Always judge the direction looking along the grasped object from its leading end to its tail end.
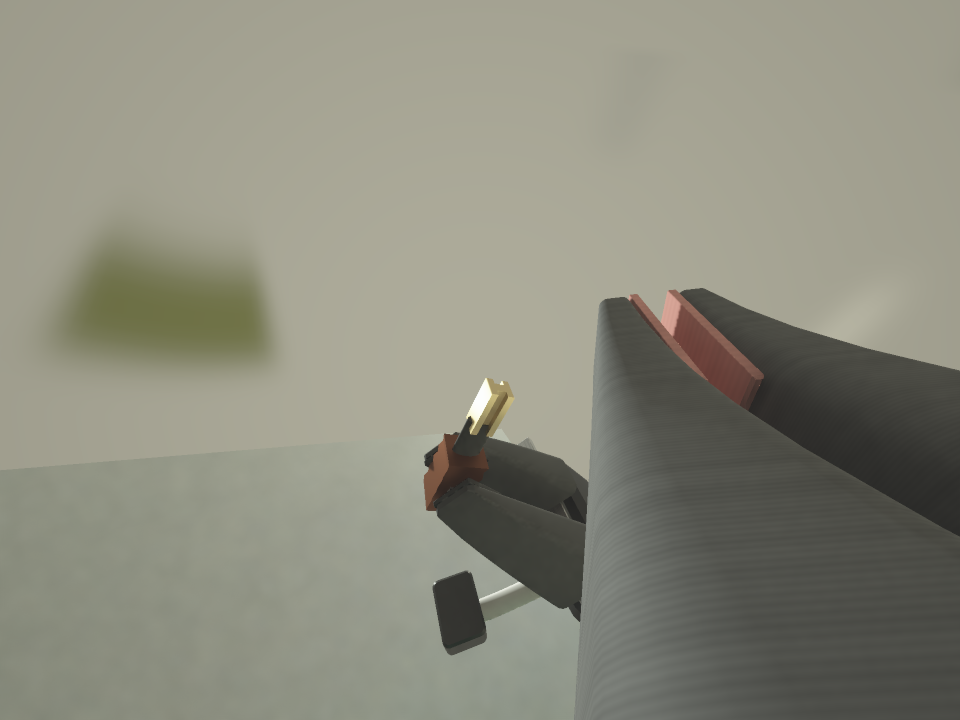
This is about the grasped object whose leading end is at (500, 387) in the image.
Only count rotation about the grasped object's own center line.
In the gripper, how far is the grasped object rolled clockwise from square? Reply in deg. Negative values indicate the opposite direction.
6
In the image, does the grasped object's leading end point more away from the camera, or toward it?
Toward
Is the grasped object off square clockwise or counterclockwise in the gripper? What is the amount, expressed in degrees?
6° clockwise
